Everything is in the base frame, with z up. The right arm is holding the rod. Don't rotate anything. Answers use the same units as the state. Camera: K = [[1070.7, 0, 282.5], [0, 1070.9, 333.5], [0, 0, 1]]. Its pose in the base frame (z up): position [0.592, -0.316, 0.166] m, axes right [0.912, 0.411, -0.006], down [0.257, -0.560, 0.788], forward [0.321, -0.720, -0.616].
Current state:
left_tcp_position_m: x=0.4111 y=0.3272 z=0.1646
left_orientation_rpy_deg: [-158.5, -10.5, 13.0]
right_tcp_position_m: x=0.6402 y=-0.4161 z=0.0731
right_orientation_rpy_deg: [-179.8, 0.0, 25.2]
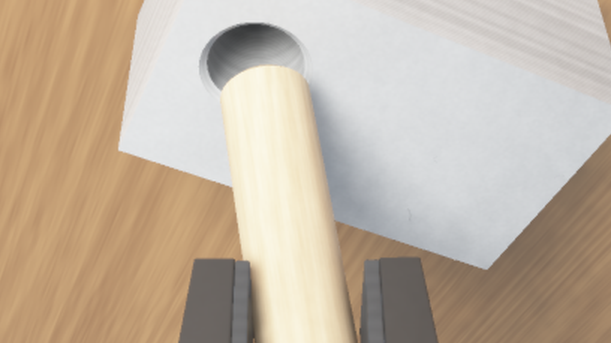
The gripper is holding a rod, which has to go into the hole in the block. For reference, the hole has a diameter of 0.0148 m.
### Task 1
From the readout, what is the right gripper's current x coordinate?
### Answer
0.6402 m

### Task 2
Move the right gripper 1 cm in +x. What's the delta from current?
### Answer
x=0.0100 y=0.0000 z=0.0000
